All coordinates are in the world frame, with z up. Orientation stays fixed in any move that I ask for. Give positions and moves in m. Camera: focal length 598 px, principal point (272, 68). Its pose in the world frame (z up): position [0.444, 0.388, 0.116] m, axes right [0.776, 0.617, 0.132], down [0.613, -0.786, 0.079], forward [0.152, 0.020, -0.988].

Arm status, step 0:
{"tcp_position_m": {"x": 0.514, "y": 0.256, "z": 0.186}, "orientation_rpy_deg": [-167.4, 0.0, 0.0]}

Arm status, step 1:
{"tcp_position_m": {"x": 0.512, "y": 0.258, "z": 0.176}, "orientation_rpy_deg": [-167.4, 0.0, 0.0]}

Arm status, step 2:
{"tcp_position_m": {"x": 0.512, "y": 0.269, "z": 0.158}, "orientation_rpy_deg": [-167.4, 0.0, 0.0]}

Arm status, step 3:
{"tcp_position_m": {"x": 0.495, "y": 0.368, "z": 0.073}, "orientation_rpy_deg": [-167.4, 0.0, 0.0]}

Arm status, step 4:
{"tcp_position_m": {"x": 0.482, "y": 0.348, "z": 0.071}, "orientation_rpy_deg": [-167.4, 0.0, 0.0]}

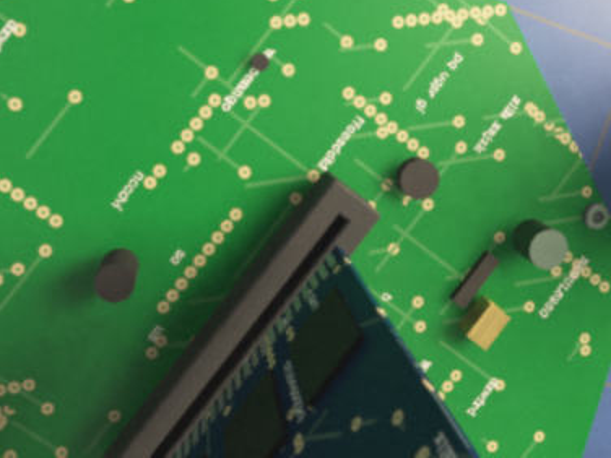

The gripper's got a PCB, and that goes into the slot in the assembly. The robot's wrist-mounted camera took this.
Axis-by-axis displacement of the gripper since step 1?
{"x": -0.030, "y": 0.090, "z": -0.105}
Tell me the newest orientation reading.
[-167.4, 0.0, 0.0]
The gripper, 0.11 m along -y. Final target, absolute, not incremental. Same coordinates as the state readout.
{"x": 0.482, "y": 0.238, "z": 0.071}
